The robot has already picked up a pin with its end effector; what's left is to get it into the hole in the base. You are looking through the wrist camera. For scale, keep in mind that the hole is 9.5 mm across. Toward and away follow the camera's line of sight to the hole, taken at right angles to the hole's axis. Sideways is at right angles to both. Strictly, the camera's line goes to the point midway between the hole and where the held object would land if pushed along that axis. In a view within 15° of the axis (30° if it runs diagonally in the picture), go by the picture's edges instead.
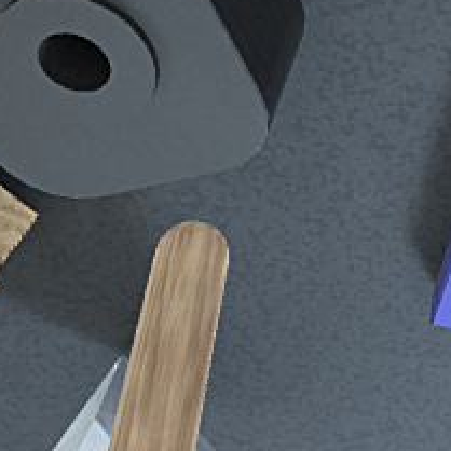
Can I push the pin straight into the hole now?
No. Swing the pin's rear end 9 deg left and 5 deg toward the camera, pivoting on its tip. Shift the pin 22.5 mm left. Then guide it straight in.

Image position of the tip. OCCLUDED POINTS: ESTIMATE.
(198, 228)

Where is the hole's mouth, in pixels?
(74, 63)

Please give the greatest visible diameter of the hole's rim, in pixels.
77 px

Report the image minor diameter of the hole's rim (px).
54 px

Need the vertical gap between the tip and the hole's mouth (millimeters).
17.2 mm

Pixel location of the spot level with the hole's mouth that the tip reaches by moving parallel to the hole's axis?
(235, 135)
